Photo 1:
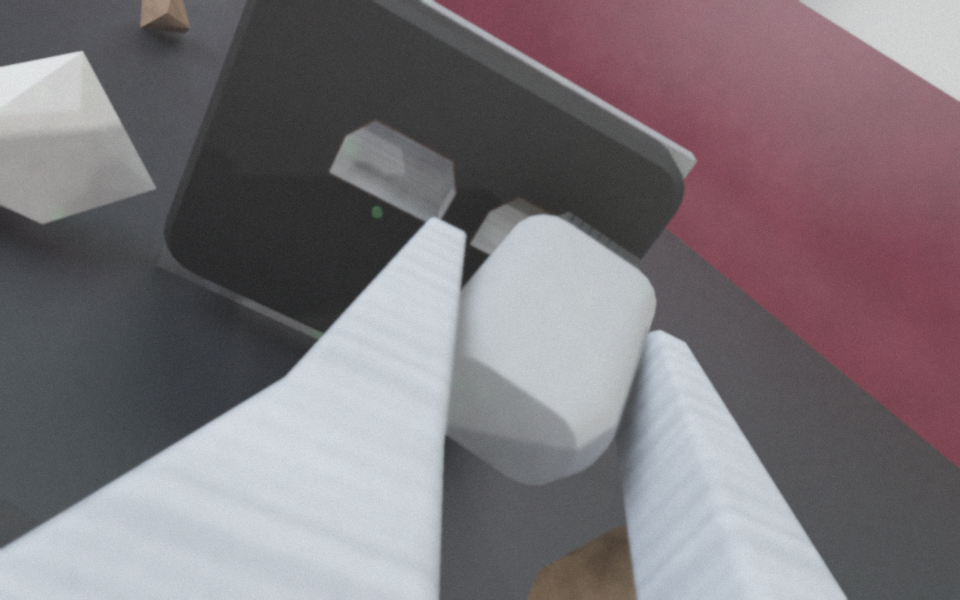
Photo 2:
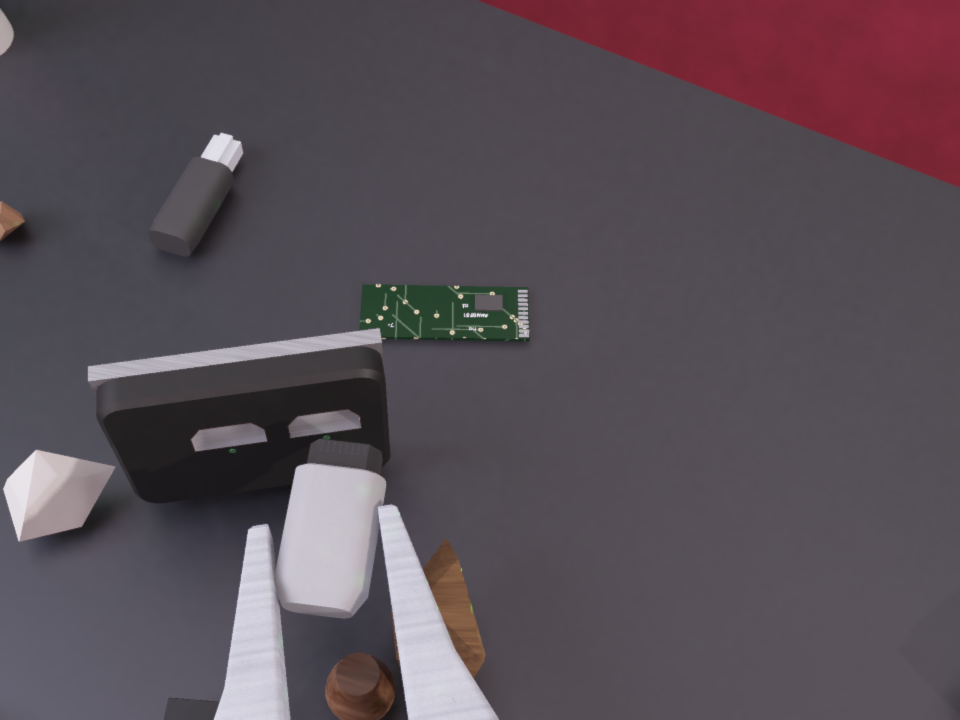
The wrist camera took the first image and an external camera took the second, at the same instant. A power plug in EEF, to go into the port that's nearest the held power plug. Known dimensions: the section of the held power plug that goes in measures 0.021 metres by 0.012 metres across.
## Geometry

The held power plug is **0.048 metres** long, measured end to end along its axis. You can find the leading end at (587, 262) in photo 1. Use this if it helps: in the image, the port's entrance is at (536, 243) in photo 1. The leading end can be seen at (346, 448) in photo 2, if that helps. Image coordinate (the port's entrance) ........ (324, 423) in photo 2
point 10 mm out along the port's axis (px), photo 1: (538, 268)
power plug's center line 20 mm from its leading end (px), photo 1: (557, 314)
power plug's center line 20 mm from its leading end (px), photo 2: (334, 512)
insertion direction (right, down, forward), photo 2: [-0.18, -0.84, 0.51]
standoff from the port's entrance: 13 mm
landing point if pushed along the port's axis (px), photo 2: (341, 409)
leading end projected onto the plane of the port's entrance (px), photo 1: (581, 229)
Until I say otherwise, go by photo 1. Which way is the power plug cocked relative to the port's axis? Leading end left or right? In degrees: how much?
17° right
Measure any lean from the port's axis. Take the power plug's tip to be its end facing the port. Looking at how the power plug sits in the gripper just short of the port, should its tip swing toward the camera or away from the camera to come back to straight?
Its tip should swing 6° toward the camera.
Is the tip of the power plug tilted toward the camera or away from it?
away
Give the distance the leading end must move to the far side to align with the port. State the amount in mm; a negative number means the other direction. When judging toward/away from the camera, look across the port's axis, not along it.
+2
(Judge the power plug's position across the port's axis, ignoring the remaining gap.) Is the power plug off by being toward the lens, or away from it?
Toward the lens, 2 mm.
